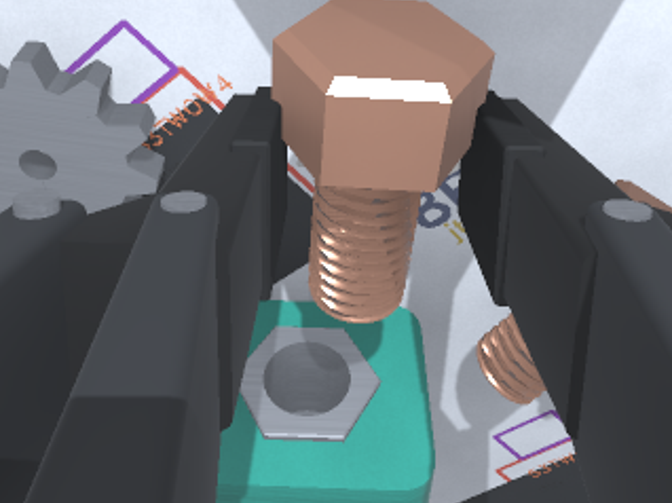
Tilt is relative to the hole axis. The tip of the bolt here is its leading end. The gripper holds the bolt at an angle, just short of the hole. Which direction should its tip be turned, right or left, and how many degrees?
Right, 2 degrees

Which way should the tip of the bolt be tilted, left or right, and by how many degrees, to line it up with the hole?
Right, 2 degrees

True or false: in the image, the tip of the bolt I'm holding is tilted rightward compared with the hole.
False

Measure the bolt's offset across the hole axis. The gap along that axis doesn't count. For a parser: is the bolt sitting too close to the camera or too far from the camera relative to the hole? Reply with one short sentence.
It is too close to the camera.

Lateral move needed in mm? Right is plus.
-9.9 mm

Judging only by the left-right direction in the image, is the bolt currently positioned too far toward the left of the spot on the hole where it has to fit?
No

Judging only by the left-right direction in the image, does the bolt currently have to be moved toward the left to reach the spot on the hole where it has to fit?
Yes
